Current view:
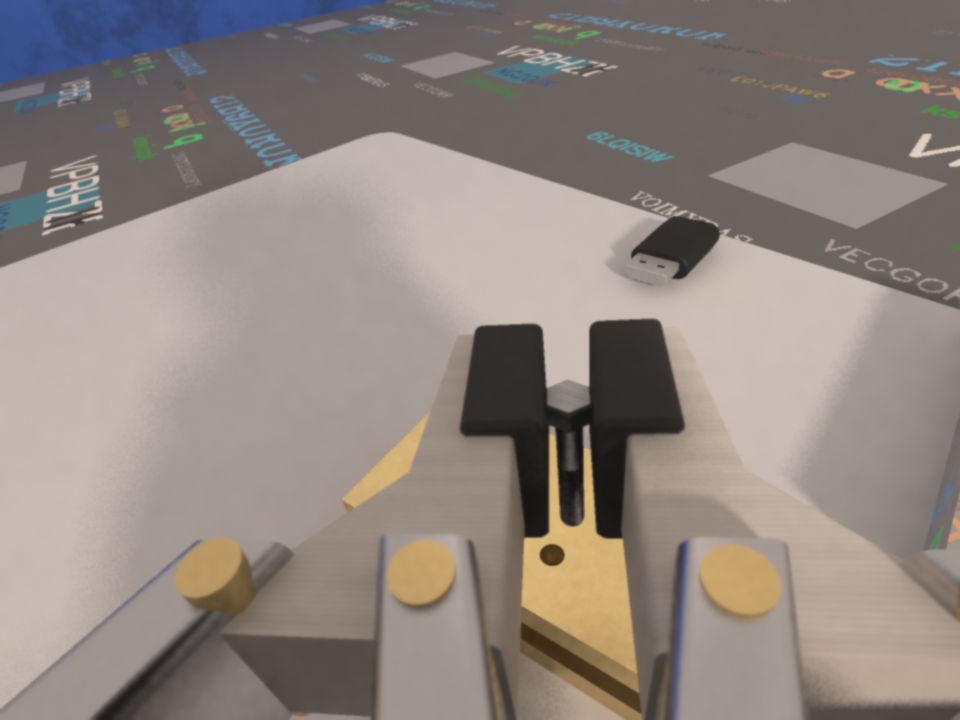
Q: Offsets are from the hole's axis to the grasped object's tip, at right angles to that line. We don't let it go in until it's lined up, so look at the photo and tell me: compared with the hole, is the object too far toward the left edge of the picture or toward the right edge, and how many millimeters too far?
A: Toward the right edge, 3 mm

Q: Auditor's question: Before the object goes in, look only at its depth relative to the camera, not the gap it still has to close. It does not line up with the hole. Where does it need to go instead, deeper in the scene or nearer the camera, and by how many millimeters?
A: Deeper in the scene, 12 mm

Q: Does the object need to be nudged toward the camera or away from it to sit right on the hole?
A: Away from it

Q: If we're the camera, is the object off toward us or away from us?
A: toward us
